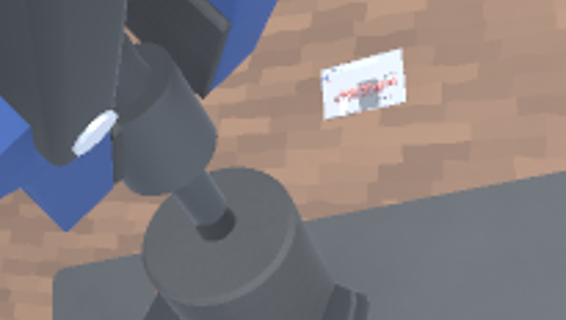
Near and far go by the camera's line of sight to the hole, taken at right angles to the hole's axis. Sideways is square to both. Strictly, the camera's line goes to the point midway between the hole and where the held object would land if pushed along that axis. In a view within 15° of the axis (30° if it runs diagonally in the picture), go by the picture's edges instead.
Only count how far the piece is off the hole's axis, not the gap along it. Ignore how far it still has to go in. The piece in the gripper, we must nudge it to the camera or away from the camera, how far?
Away from the camera, 3.7 mm.
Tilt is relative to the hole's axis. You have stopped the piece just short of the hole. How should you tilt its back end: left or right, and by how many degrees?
Right, 2°
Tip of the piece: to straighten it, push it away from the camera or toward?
Away
